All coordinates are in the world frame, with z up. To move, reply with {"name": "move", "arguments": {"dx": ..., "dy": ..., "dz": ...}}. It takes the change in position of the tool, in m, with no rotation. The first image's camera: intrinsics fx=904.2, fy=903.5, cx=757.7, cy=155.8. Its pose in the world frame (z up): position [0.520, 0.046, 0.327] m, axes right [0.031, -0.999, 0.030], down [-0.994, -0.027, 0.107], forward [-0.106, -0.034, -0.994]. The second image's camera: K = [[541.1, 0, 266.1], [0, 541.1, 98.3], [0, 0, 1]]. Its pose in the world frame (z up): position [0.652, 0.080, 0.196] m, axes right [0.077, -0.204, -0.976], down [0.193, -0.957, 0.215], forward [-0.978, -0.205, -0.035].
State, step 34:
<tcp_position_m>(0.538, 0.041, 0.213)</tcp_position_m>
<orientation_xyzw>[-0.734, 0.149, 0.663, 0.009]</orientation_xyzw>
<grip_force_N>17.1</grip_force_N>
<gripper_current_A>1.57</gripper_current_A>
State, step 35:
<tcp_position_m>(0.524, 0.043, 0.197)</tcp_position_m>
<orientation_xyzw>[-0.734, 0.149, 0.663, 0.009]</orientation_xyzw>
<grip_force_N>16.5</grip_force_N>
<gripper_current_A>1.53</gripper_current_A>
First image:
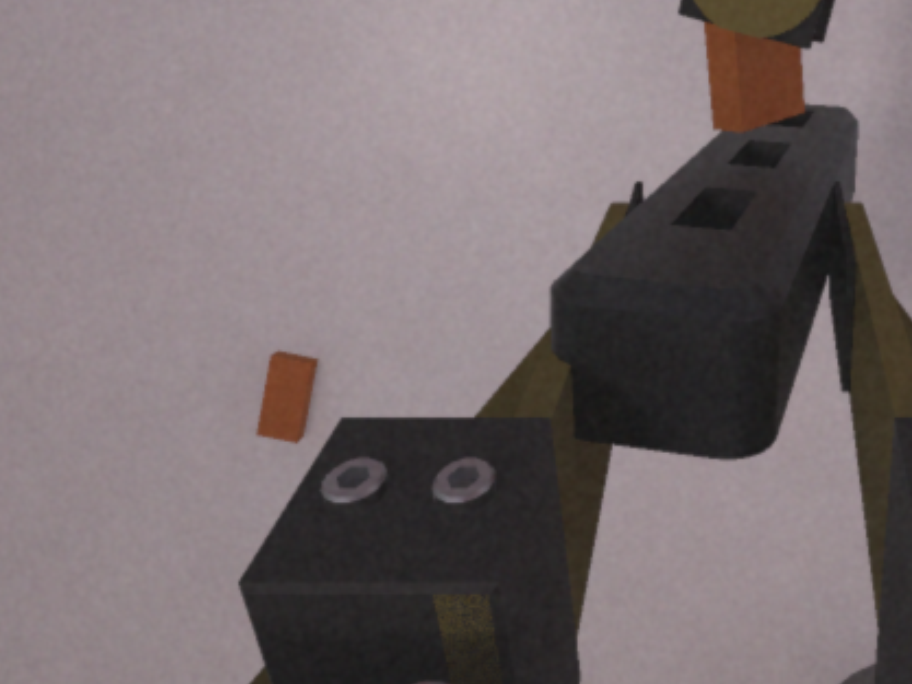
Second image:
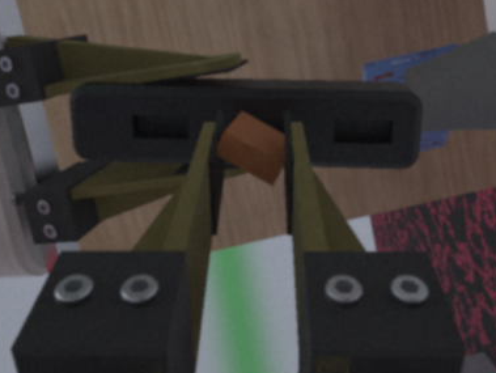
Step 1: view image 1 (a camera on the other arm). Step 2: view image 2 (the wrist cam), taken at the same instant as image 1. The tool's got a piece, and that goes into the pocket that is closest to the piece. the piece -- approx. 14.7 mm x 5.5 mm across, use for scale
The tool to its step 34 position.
{"name": "move", "arguments": {"dx": 0.014, "dy": -0.002, "dz": 0.016}}

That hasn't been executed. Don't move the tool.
{"name": "move", "arguments": {"dx": 0.000, "dy": 0.000, "dz": 0.000}}
